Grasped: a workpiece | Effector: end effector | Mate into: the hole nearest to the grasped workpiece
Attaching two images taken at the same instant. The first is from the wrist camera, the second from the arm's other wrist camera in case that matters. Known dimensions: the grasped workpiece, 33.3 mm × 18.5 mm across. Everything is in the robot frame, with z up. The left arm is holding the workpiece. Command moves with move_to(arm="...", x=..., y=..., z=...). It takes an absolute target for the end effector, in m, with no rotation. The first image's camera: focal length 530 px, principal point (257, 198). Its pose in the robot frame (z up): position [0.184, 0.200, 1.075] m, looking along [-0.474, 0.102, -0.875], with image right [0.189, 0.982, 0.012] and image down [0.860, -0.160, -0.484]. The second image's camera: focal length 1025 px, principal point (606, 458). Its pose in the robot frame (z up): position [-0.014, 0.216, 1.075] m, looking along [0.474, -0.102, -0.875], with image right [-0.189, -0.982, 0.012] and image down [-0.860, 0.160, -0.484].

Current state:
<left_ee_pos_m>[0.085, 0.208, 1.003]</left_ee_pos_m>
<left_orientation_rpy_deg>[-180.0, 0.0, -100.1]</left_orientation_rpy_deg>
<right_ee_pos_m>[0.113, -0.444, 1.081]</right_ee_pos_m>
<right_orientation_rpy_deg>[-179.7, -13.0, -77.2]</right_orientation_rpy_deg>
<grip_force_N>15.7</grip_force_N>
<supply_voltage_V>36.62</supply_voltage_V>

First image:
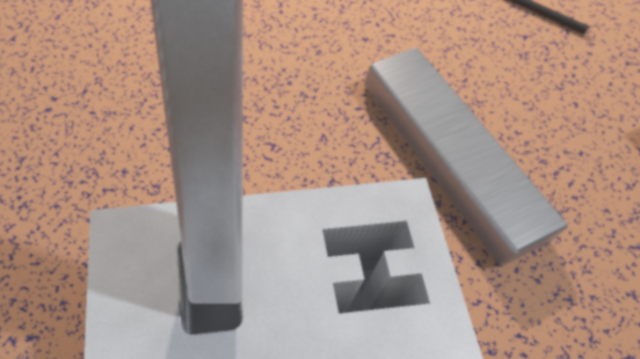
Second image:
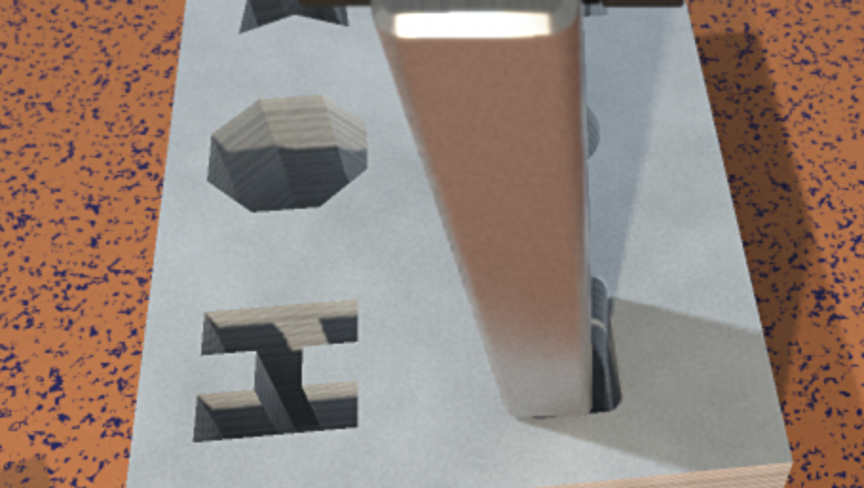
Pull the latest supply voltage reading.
36.62 V

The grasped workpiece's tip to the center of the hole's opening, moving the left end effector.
move_to(arm="left", x=0.089, y=0.204, z=0.997)

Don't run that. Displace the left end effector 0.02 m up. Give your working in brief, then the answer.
Now at [0.085, 0.208, 1.003]
Move by [0.000, 0.000, 0.020]
x: 0.085 + 0.000 = 0.085
y: 0.208 + 0.000 = 0.208
z: 1.003 + 0.020 = 1.023
Answer: move_to(arm="left", x=0.085, y=0.208, z=1.023)
